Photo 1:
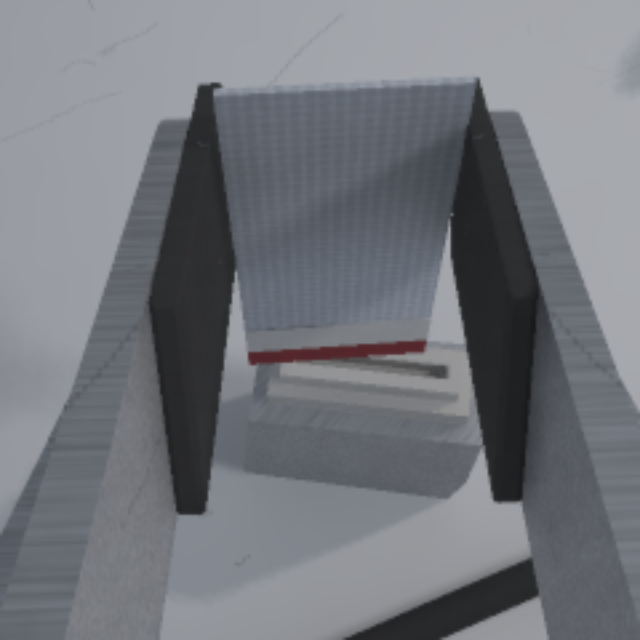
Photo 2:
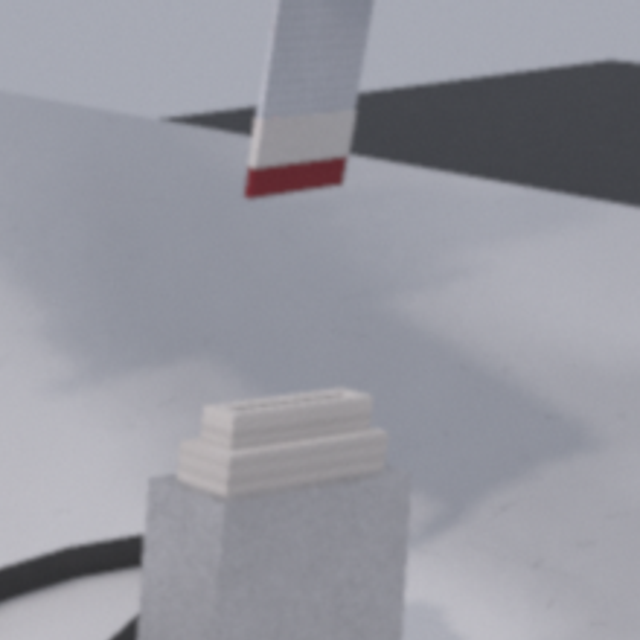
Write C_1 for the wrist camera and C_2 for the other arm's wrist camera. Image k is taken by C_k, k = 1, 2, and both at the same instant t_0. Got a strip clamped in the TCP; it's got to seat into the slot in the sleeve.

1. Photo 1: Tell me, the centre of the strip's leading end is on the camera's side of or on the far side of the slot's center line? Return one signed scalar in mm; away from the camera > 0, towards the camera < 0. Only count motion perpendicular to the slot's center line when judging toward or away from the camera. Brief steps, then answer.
Photo 1: tip at (337,354), slot at (371,364)
Photo 2: tip at (294,191), slot at (290,400)
Let g be the gap along the axis, d the offset away from photo 1's camera, and s the offset to the right in photo 1
s ≈ -4.7 mm
In photo 1 it looks 1.0 mm out along the axis: 0.28 g + 0.96 d + 0.05 s = 1.0
In photo 2 it looks 28.0 mm out along the axis: 0.98 g - 0.12 d - 0.15 s = 28.0
Solving: g = 27.0 mm, d = -6.6 mm
Answer: -6.6
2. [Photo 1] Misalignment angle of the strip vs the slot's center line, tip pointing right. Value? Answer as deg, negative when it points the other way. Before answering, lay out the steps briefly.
Tip at (337,354)
50 mm back along its center line: (344,131)
If it were straight, that would be at (328,184)
The difference has a component of 15.2 px right
At about 11.32 px/mm, that's 15.2 / 11.32 = 1.3 mm
Its tail end leans asin(1.3 / 50) = 1° that way, so its tip points left
Answer: -1
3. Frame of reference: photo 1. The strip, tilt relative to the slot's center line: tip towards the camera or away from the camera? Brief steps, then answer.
Tip at (337,354)
50 mm back along its center line: (344,131)
If it were straight, that would be at (328,184)
The difference has a component of 54.0 px away from the camera
At about 10.09 px/mm, that's 54.0 / 10.09 = 5.4 mm
Its tail end leans asin(5.4 / 50) = 6° that way, so its tip points towards the camera
Answer: Towards
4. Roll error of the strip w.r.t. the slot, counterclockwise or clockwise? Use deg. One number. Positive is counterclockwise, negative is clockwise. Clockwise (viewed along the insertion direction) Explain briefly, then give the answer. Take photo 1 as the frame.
Across its tip, its midline runs from (249,360) to (424,348)
Matched to the slot, that would run from (250,344) to (424,364)
So it's rolled about 11° counterclockwise
Answer: 11
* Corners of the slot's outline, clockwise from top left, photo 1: (296,349), (447,365), (446,378), (295,362)
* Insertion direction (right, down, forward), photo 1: [-0.02, 0.50, 0.87]
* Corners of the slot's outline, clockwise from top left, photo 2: (224,407), (342,391), (352,394), (234,410)
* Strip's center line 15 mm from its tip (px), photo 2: (313,74)
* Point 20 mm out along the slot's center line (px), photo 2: (305,252)
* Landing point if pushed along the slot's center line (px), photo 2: (275,388)
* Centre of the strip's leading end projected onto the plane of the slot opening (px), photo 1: (339,408)
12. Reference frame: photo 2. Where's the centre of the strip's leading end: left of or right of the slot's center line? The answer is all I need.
Left
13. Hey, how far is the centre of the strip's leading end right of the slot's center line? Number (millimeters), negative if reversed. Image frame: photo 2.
-2.3
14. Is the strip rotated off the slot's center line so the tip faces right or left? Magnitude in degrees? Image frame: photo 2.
4° left
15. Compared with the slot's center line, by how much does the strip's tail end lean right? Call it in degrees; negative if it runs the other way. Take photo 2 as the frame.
4
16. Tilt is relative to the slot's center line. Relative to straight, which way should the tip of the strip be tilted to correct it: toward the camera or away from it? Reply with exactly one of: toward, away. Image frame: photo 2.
toward
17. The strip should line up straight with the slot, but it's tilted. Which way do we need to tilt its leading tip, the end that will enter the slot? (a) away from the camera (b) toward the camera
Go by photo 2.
b
